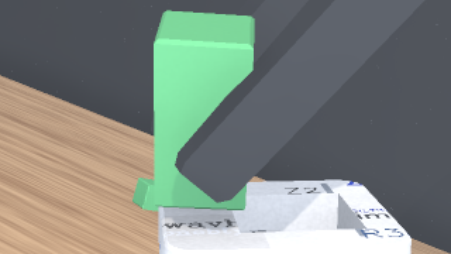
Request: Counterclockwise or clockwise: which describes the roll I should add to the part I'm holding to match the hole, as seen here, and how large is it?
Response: Counterclockwise, 8°.
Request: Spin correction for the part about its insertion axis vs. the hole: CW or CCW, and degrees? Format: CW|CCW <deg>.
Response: CCW 8
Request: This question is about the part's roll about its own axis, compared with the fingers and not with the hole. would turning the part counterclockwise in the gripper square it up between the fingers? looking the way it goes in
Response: yes
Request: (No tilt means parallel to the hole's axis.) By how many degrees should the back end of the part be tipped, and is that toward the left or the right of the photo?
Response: 2°, toward the left.
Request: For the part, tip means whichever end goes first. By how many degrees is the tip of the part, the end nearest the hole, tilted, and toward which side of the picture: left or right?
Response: 2° to the left
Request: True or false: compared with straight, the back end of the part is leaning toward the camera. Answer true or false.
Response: true
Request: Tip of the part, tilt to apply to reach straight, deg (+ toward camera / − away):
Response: 13°
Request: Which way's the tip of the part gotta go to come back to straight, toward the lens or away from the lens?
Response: Toward
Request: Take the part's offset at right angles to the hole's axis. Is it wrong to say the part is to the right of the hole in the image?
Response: Yes
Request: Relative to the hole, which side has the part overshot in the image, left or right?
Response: Left
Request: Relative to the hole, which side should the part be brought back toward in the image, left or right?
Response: Right
